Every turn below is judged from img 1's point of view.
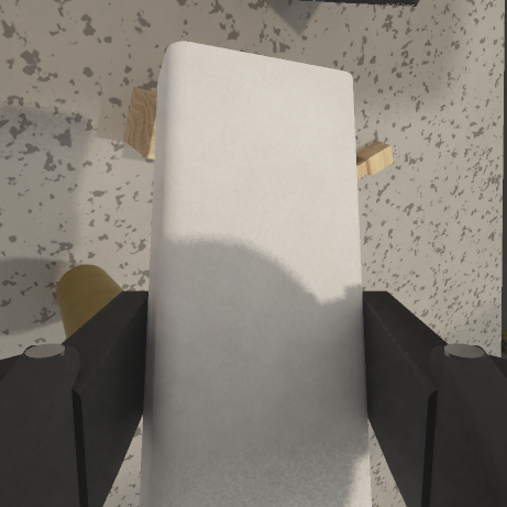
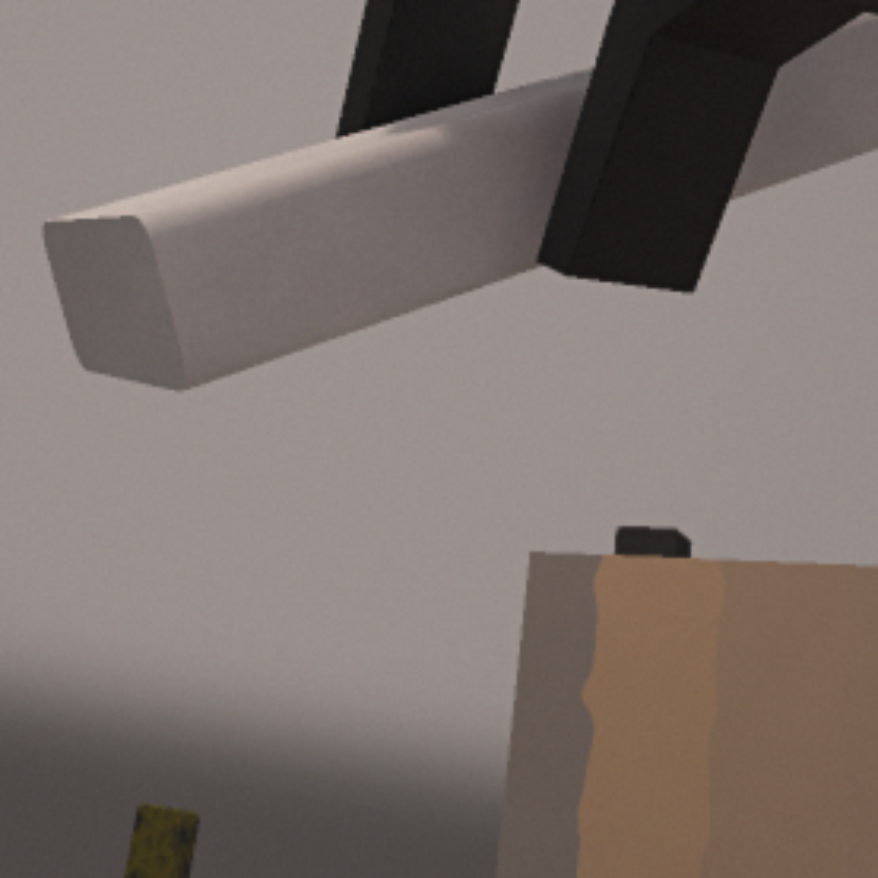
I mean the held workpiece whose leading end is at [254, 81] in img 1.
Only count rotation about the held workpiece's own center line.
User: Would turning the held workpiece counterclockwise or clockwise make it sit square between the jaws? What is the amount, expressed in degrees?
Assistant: 18° counterclockwise
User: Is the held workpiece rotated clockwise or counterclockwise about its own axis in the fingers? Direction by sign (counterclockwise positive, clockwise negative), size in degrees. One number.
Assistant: -18
